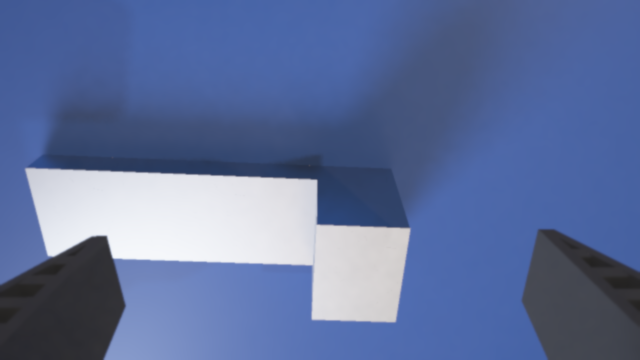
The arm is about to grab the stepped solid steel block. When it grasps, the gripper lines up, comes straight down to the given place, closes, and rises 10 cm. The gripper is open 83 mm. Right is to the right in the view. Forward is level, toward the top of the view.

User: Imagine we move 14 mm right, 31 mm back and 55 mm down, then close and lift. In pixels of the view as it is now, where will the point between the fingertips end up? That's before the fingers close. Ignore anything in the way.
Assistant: (362, 241)

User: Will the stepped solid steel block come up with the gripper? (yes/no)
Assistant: yes

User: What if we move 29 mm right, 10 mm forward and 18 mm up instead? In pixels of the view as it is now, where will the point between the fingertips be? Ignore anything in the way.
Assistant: (504, 288)

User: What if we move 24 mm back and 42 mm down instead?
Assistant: (321, 246)

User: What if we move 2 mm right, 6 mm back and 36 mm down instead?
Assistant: (330, 205)

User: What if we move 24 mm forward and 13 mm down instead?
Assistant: (322, 136)

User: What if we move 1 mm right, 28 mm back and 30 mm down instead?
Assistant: (324, 282)
